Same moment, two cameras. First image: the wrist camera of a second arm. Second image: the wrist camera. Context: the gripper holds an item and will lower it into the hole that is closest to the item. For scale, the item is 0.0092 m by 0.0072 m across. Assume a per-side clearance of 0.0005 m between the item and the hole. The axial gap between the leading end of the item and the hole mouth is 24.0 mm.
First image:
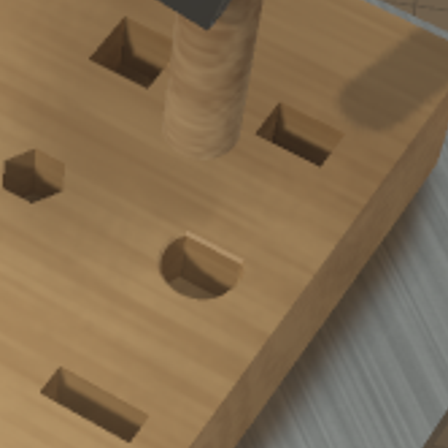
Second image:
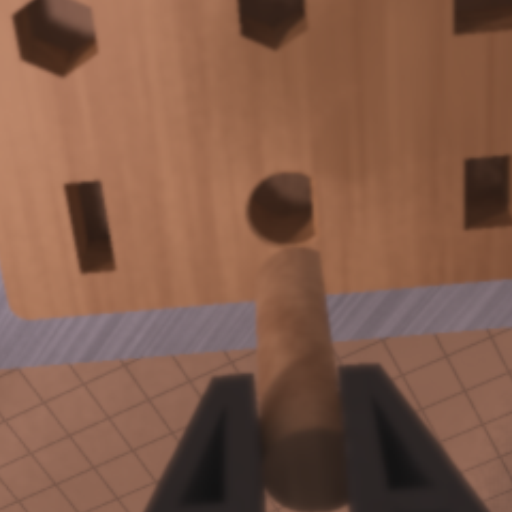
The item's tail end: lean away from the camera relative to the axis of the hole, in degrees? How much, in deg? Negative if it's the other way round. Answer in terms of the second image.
0
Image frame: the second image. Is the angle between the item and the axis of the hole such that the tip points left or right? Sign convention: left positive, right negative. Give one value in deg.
0
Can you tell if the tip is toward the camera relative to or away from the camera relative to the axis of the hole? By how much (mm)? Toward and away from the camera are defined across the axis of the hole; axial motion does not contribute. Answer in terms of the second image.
toward, 3 mm
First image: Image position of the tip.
[201, 128]
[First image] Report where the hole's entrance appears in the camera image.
[201, 263]
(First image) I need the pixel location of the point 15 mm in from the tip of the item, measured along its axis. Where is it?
[214, 39]
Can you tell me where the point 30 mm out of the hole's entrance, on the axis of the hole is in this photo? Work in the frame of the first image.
[226, 105]
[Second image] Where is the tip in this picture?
[297, 284]
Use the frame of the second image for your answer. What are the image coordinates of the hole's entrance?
[288, 210]
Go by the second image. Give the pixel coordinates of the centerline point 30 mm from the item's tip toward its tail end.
[314, 457]
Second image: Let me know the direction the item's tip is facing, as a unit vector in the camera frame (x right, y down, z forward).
[0.00, -0.51, 0.86]
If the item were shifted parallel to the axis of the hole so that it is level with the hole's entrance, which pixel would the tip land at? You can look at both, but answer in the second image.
[288, 190]
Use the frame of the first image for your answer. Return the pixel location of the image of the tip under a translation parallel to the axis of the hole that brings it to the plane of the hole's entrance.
[182, 253]
